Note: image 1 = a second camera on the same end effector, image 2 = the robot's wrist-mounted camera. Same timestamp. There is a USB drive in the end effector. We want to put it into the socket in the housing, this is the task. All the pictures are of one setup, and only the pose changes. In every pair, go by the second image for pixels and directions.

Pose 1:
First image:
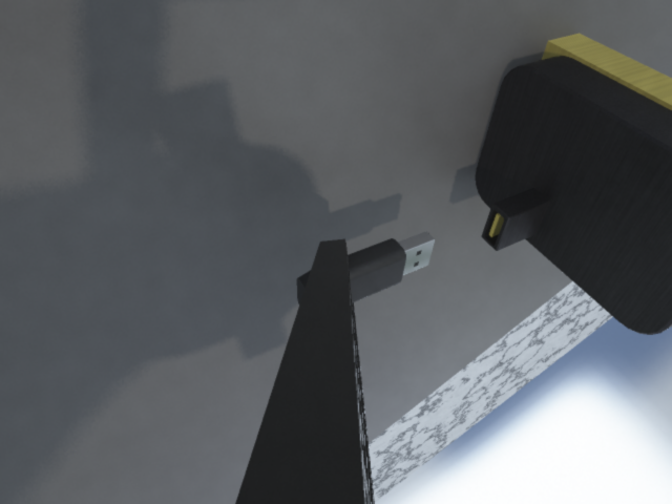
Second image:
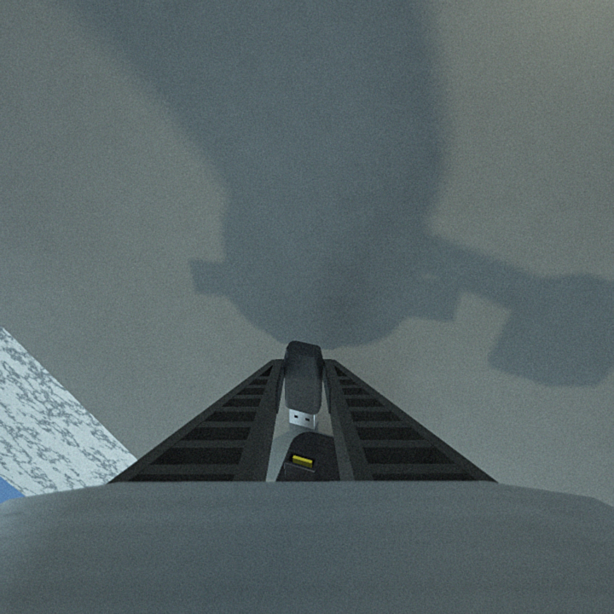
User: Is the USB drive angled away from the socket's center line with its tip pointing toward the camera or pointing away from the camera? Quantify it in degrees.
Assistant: 0 deg
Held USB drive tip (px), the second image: (303, 422)
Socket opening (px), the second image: (301, 459)
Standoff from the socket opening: 25.6 mm

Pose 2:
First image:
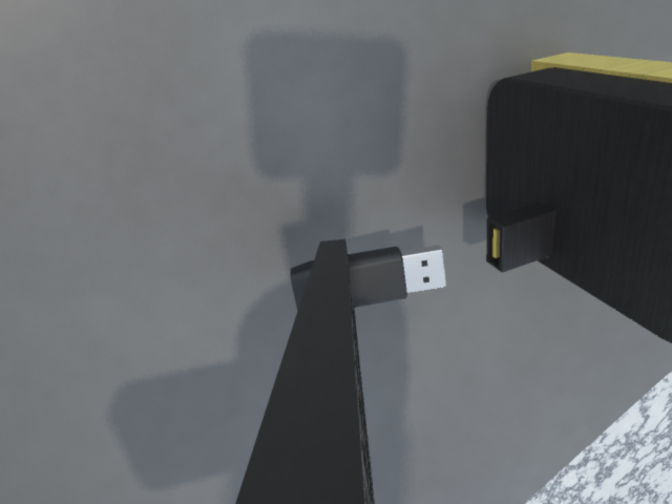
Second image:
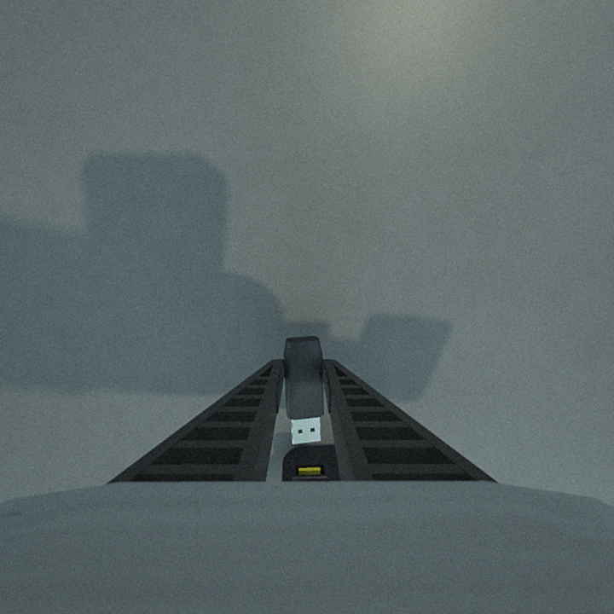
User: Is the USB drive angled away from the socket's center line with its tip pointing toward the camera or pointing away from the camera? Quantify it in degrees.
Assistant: 16 deg toward
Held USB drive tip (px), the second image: (305, 440)
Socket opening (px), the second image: (309, 469)
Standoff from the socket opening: 17.5 mm

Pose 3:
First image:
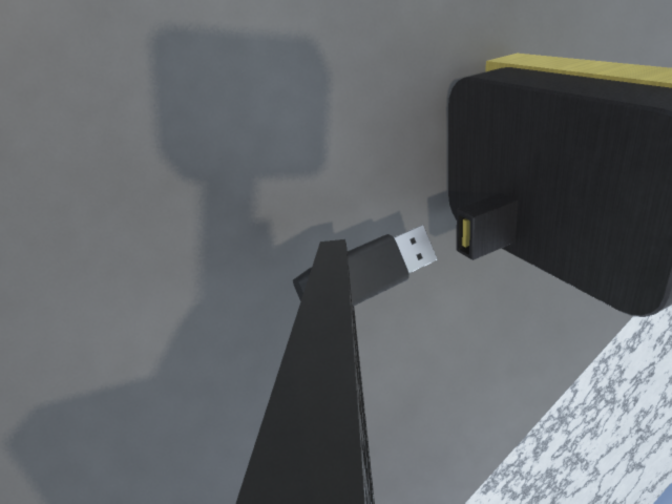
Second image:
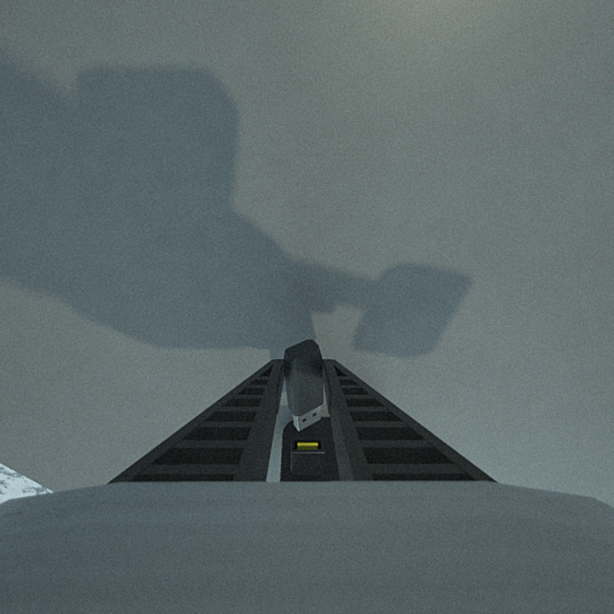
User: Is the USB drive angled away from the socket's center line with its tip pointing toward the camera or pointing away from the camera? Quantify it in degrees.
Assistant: 0 deg
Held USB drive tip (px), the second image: (307, 422)
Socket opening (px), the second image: (307, 444)
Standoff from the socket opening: 11.7 mm

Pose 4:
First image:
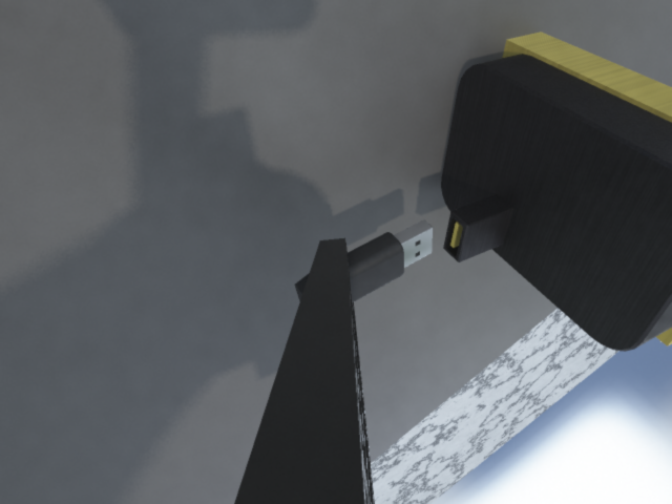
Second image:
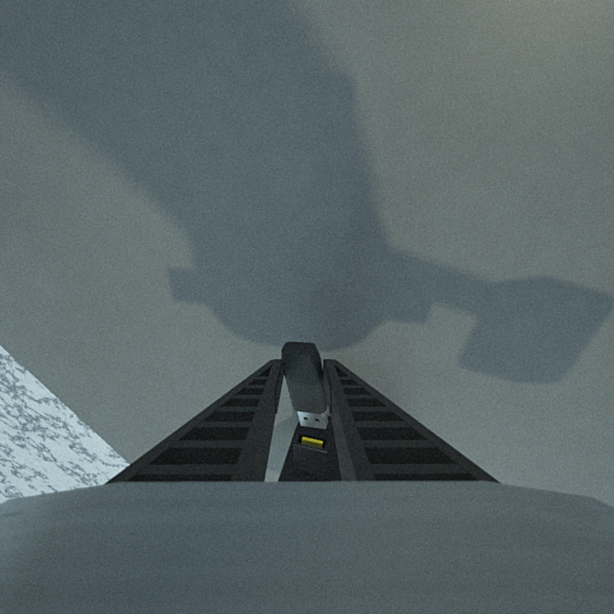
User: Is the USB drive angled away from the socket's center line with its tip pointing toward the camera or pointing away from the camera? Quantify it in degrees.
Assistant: 1 deg toward
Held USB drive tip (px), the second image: (314, 423)
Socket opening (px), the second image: (312, 440)
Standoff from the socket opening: 6.7 mm

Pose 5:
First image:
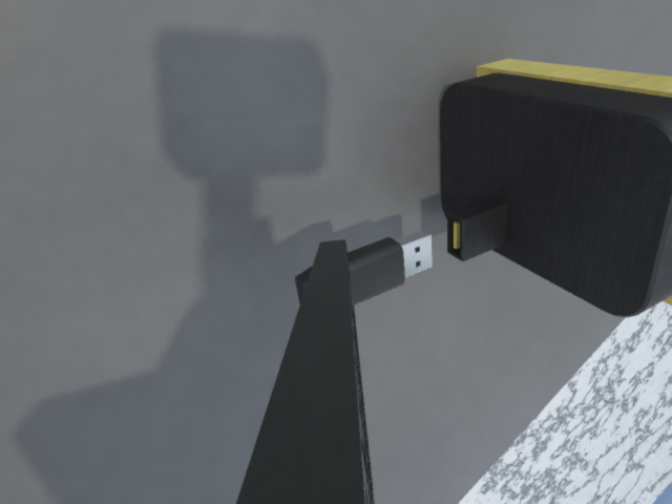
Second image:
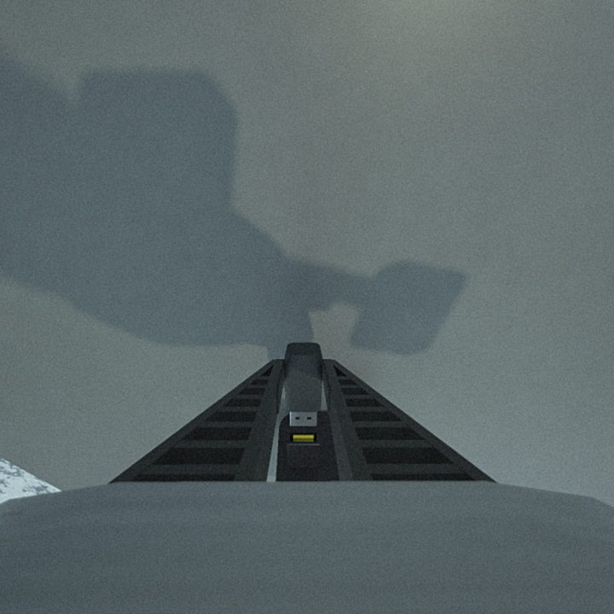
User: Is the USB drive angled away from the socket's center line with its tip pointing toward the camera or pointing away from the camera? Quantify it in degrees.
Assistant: 0 deg
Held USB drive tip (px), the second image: (303, 422)
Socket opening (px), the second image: (303, 437)
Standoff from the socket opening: 10.9 mm
